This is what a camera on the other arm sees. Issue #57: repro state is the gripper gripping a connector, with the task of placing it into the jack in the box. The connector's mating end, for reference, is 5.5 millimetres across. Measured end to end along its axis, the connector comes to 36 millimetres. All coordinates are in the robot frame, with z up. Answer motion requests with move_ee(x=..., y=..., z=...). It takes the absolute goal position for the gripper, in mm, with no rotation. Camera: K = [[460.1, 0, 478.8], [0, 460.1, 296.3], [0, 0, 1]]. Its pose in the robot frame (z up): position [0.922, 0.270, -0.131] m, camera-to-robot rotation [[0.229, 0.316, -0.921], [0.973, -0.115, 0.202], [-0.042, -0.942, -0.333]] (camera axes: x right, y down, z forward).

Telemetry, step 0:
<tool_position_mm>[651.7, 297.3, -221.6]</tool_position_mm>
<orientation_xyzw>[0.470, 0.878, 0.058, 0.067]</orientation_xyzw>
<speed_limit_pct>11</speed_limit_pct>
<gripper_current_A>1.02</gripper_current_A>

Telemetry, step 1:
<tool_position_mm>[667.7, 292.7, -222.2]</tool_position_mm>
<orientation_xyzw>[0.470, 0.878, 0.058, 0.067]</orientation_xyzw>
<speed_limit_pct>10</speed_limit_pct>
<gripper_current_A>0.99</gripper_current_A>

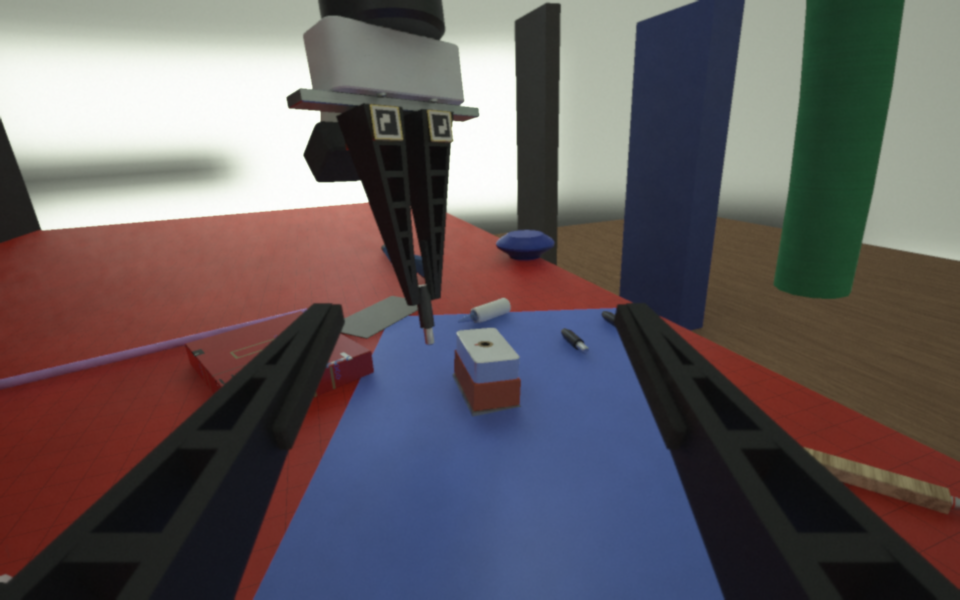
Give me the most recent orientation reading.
[0.470, 0.878, 0.058, 0.067]
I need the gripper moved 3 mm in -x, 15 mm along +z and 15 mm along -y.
move_ee(x=664.7, y=277.7, z=-207.2)
